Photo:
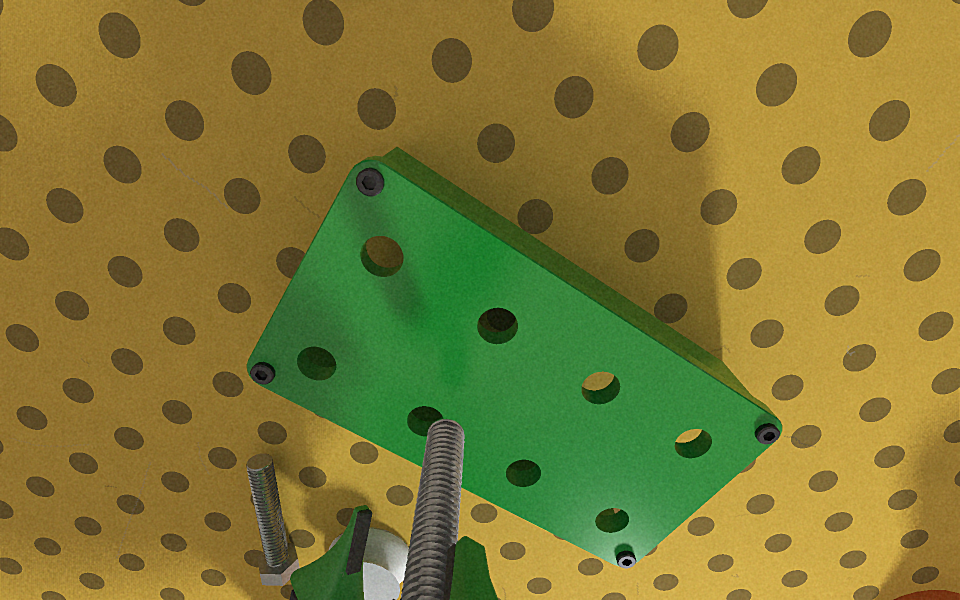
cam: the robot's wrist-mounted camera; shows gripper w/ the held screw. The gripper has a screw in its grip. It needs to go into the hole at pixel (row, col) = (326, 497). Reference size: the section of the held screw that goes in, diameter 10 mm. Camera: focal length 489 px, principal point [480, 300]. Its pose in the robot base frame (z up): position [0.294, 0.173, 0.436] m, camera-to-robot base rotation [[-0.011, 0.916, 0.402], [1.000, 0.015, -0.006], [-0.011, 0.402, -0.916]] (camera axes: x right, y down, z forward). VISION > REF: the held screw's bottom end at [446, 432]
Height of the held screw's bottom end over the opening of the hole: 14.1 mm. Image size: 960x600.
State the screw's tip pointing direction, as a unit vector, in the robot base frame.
[0.00, 0.00, -1.00]
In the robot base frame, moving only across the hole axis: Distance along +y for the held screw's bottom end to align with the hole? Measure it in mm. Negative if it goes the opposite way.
13.4
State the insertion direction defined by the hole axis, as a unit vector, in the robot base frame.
[0.00, 0.00, -1.00]
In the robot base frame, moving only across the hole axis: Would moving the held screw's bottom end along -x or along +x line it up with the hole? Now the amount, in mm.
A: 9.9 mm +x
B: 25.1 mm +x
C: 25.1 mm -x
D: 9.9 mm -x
C
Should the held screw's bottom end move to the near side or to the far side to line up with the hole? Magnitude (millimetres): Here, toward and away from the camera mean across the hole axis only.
25.5 mm to the near side
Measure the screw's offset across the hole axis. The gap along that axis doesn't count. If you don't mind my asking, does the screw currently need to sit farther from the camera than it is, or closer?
closer
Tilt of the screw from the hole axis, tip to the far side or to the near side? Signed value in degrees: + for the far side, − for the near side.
0
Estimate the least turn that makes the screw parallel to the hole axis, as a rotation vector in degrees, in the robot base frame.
[0, 0, 0]
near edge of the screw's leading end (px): [446, 418]
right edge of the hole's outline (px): [517, 327]
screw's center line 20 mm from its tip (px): [440, 488]
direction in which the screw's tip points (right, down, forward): [0.01, -0.40, 0.92]
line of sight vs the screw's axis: 39°
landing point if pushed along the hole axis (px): [450, 401]
